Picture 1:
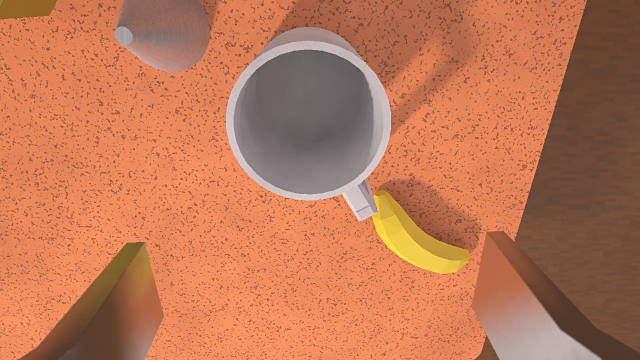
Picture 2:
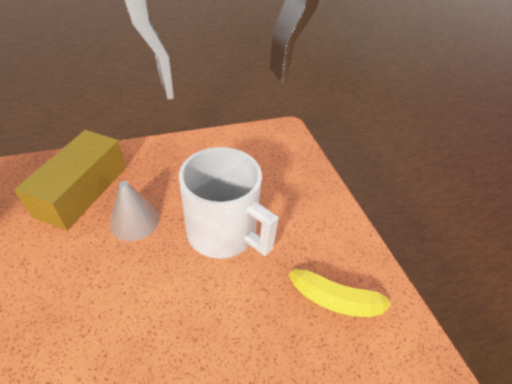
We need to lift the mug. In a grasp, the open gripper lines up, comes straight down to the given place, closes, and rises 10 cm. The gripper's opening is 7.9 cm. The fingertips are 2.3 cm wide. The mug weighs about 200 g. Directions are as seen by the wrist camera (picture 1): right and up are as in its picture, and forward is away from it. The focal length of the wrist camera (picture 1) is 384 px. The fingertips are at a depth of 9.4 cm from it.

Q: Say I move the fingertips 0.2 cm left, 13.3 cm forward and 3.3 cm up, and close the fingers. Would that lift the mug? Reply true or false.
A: true
